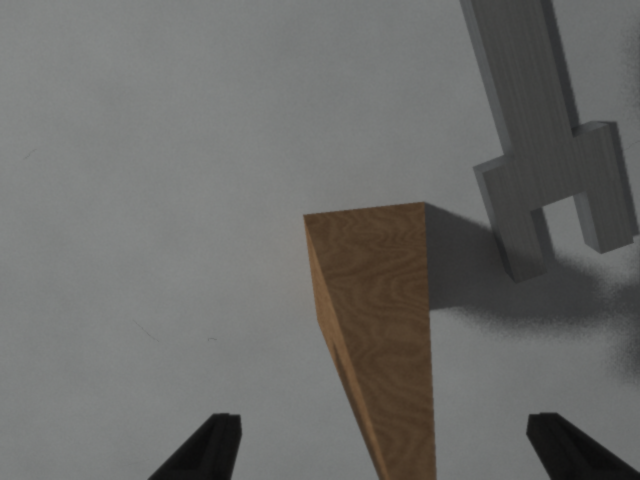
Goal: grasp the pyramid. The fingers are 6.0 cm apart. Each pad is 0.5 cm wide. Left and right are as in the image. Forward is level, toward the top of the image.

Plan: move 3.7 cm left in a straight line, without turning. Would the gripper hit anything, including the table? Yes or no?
Yes
